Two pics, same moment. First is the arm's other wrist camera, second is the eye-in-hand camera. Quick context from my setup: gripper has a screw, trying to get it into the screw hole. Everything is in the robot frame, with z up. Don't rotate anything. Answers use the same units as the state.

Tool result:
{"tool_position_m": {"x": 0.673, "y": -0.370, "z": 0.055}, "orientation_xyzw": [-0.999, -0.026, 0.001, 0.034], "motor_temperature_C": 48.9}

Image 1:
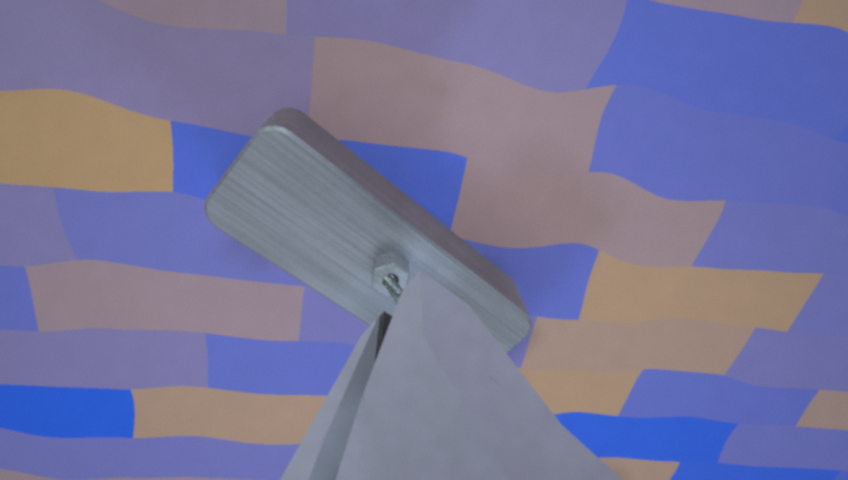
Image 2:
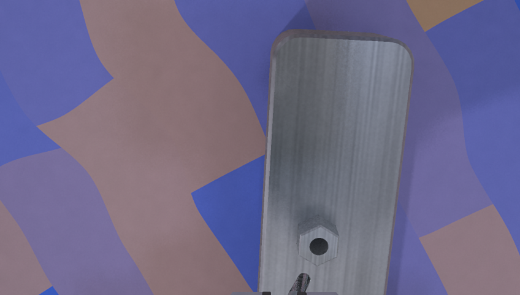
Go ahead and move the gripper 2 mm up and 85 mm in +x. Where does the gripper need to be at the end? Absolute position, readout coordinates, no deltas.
{"x": 0.758, "y": -0.370, "z": 0.057}

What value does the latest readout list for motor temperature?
48.9 C
